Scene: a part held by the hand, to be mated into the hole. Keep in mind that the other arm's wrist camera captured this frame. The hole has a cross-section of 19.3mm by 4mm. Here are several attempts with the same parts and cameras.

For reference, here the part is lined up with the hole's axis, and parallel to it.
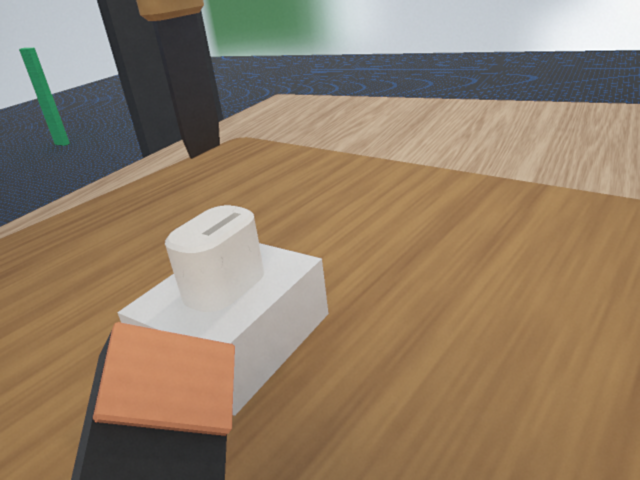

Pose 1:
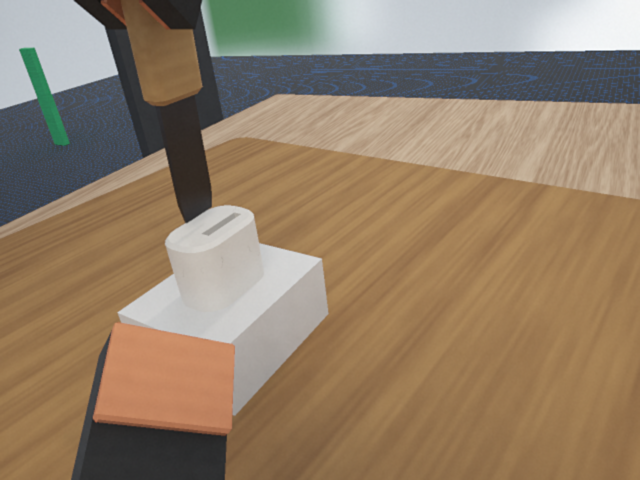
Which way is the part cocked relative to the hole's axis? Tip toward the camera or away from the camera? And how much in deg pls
Away, 2 deg
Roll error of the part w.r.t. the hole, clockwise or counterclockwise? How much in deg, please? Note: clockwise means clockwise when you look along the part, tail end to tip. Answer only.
Counterclockwise, 3 deg
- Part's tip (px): (198, 214)
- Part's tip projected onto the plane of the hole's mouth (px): (201, 225)
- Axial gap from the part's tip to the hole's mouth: 4.5 mm

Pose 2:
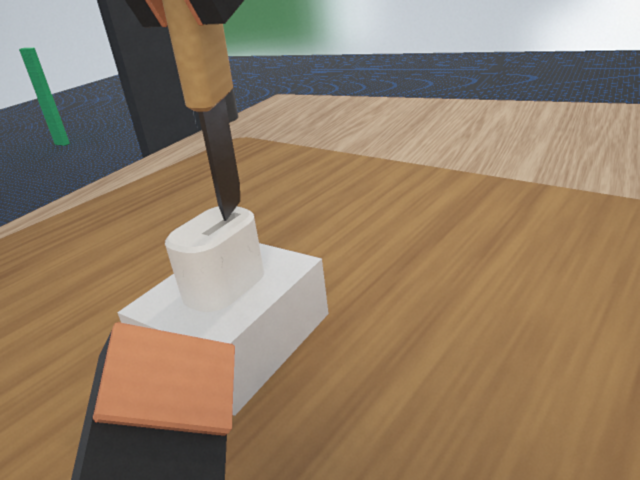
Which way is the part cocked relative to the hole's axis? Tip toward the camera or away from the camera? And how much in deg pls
Away, 7 deg
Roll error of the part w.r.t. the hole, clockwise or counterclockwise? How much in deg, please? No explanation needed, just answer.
Counterclockwise, 17 deg
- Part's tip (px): (232, 210)
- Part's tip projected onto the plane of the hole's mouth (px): (233, 216)
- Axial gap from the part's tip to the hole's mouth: 2.5 mm

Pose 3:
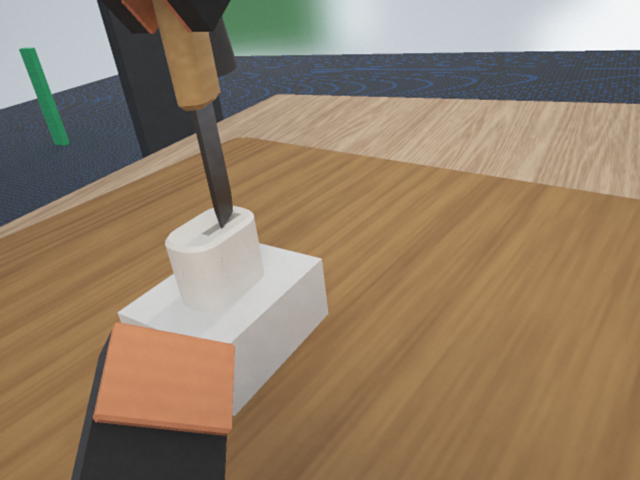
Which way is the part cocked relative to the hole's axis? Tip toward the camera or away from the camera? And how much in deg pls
Toward, 2 deg
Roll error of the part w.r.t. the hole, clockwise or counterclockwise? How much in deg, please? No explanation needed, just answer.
Counterclockwise, 26 deg
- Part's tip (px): (227, 219)
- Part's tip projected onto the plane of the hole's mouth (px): (227, 222)
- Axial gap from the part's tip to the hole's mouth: 1.1 mm

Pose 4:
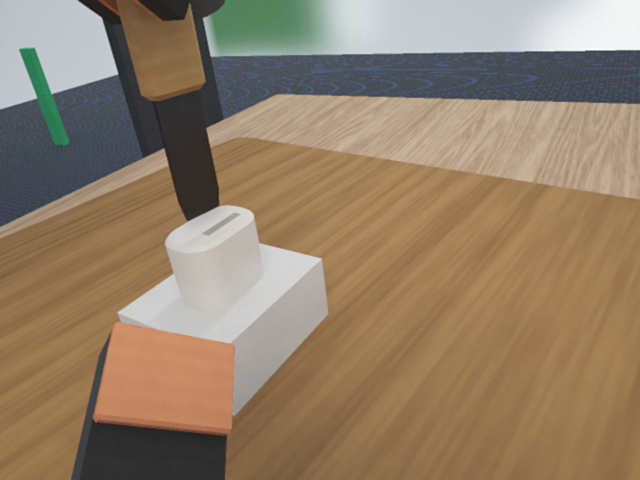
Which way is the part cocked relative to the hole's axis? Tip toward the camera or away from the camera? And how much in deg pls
Away, 1 deg
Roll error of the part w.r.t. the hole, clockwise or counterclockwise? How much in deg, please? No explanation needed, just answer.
Clockwise, 10 deg
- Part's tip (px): (203, 213)
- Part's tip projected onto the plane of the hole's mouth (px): (207, 228)
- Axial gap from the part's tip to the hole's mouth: 6.7 mm

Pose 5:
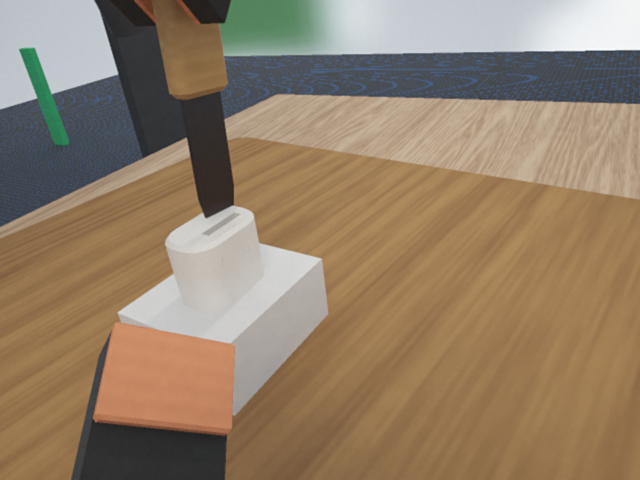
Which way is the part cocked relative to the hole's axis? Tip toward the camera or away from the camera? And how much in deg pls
Toward, 1 deg
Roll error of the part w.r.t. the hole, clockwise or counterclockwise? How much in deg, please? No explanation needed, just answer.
Clockwise, 3 deg
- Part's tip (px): (219, 211)
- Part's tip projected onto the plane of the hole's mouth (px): (221, 220)
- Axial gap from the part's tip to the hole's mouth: 4.0 mm

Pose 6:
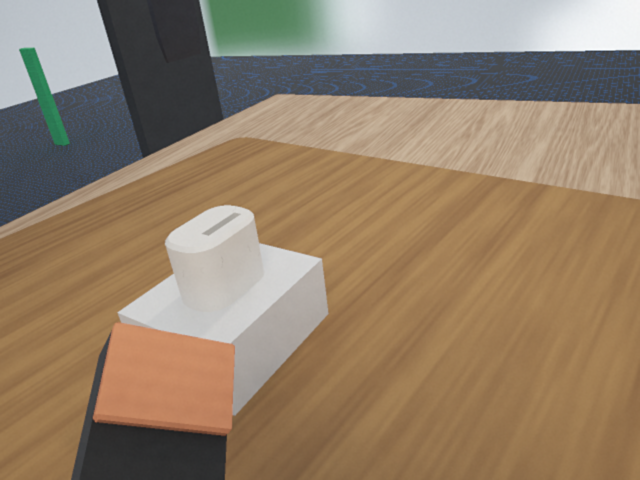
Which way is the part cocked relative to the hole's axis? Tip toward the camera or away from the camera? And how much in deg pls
0 deg
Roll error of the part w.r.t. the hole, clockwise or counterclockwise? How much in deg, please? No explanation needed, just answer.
0 deg
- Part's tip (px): (184, 58)
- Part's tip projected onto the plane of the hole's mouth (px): (221, 224)
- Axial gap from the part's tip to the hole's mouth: 62.5 mm
